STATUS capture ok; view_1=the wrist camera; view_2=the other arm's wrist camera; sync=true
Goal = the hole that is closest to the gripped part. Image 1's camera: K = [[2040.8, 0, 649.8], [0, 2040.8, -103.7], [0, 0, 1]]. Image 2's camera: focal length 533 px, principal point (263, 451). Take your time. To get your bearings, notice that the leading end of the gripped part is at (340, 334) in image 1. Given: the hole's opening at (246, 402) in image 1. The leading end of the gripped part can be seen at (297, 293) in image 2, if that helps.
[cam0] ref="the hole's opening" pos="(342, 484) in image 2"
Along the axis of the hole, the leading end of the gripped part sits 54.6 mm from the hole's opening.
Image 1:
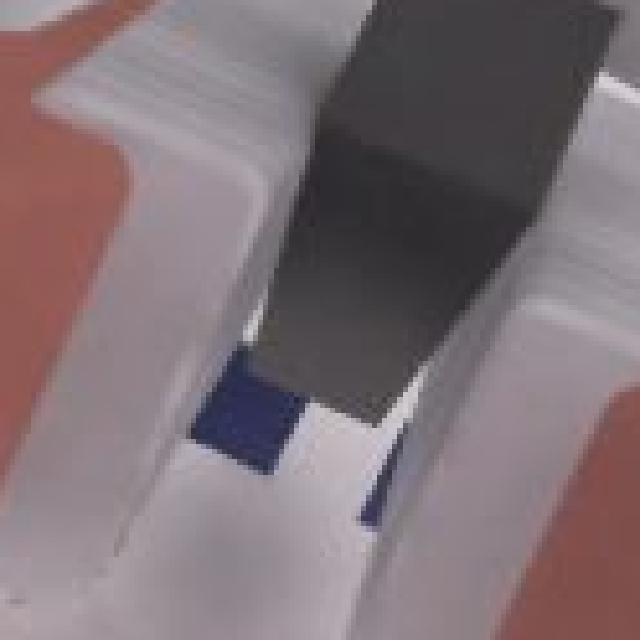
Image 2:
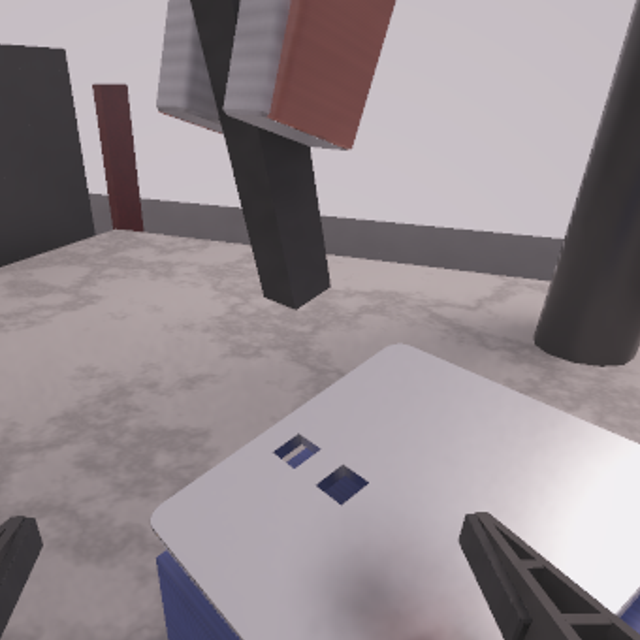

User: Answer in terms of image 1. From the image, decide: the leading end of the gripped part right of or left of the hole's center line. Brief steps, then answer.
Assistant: Tip at (340, 334), hole at (246, 402)
Gap along the axis ≈ 54.6 mm
Pushed straight in, it lands at (288, 439)
Its miss has a component of 44.7 px right
Scale that way ≈ 10.86 px/mm
Offset = 44.7 / 10.86 = 4.1 mm
So: right

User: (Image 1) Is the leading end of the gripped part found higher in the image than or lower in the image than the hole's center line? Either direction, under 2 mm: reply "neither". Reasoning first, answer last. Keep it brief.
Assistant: Tip at (340, 334), hole at (246, 402)
Gap along the axis ≈ 54.6 mm
Pushed straight in, it lands at (288, 439)
Its miss has a component of 35.9 px down in the image
Scale that way ≈ 10.98 px/mm
Offset = 35.9 / 10.98 = 3.3 mm
So: lower
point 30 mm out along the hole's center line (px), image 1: (264, 346)
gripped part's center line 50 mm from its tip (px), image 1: (435, 144)
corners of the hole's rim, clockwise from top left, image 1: (223, 328), (321, 376), (269, 478), (169, 428)
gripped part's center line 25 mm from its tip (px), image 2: (271, 162)
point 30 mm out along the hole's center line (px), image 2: (326, 398)
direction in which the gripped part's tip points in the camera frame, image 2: [0.22, 0.69, 0.69]
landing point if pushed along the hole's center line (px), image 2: (332, 472)

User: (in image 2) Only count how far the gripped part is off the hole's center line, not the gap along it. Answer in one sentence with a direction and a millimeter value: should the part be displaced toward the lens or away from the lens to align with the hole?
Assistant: It should be displaced 4.9 mm toward the lens.

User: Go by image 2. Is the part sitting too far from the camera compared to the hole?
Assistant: Yes
